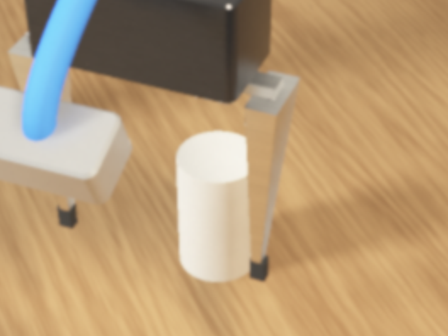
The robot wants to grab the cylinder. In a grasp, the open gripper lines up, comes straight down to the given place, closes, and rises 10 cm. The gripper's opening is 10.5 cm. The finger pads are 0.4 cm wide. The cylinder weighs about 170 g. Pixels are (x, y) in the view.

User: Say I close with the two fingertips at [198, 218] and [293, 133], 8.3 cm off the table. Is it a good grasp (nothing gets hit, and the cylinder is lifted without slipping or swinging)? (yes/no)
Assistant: no
